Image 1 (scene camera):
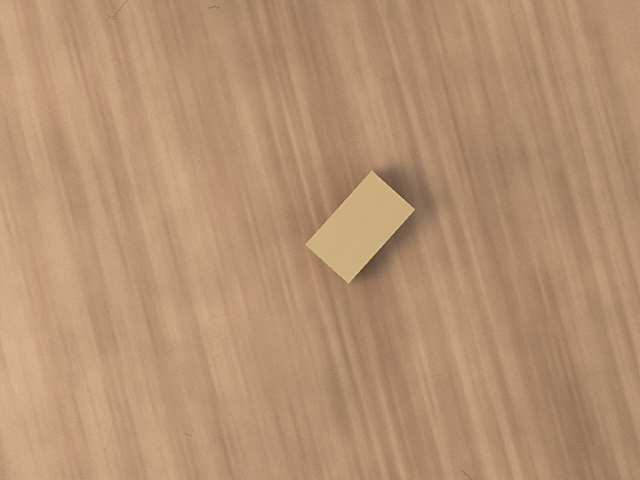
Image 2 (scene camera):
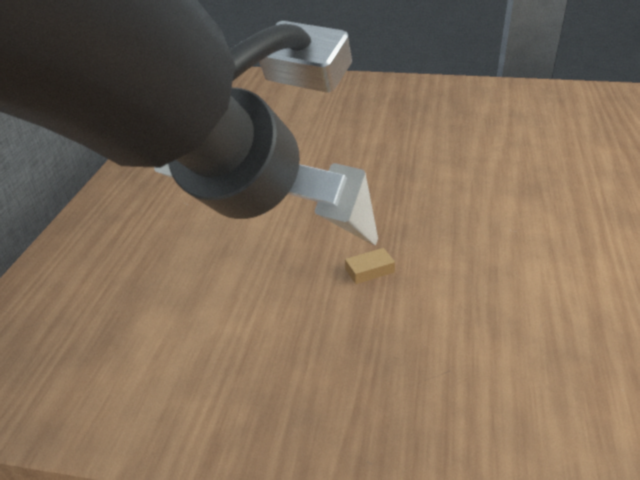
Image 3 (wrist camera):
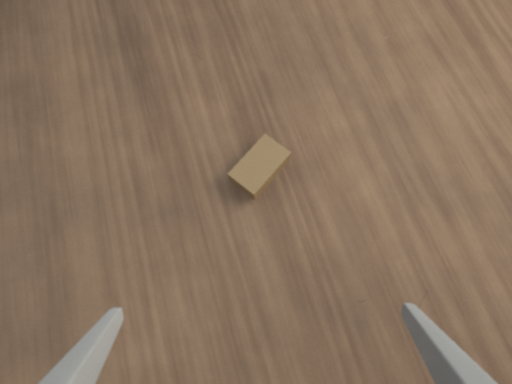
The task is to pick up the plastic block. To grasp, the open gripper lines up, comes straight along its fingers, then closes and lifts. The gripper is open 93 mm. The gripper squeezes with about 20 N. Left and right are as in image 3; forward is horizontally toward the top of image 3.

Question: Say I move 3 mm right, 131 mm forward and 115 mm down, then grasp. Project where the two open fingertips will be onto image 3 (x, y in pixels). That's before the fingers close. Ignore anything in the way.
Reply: [204, 135] and [324, 132]

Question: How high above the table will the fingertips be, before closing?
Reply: 9 mm

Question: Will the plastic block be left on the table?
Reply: Yes.

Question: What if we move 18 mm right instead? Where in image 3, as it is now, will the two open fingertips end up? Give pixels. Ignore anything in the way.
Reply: [176, 313] and [456, 308]

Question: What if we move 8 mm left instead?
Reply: [99, 313] and [378, 308]
